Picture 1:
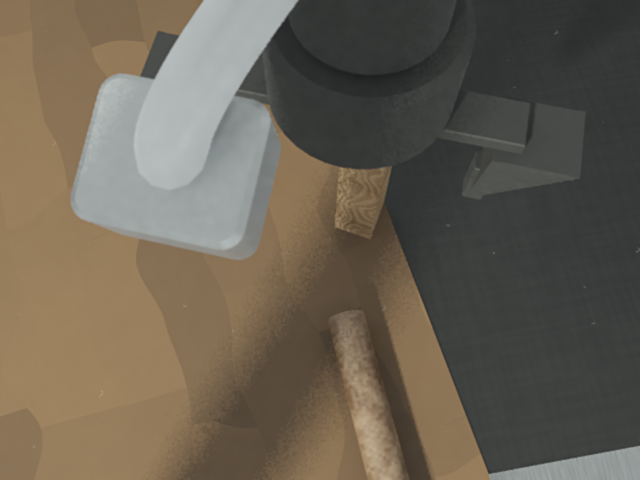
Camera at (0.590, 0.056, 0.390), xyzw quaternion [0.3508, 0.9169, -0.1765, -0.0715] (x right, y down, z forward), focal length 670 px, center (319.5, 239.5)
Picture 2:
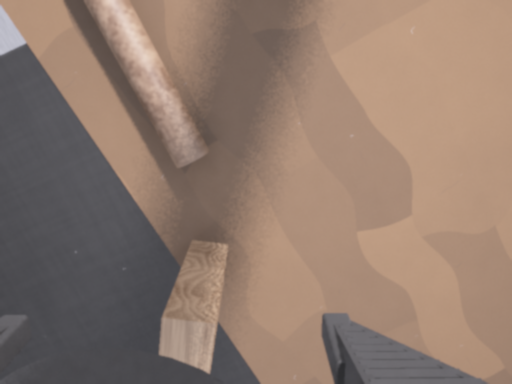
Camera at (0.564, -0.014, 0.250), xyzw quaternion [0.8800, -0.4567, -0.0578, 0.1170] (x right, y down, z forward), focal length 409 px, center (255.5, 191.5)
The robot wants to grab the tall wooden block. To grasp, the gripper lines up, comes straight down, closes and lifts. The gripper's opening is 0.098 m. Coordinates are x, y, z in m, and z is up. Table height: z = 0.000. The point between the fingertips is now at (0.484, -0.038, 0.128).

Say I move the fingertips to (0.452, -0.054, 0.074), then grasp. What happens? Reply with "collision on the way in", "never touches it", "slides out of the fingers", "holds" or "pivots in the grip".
holds
